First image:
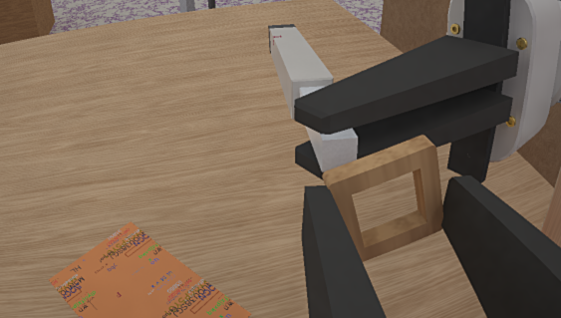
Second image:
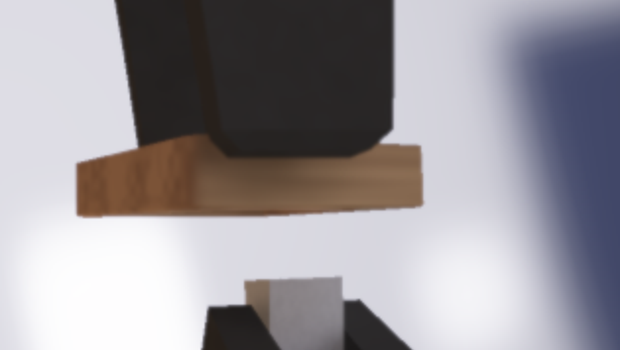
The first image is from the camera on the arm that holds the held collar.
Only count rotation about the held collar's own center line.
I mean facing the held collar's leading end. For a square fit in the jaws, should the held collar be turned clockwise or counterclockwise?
counterclockwise

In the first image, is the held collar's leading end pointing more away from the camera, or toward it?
away

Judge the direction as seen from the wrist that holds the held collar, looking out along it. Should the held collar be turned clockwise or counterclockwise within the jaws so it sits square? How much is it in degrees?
clockwise, 18.3 deg
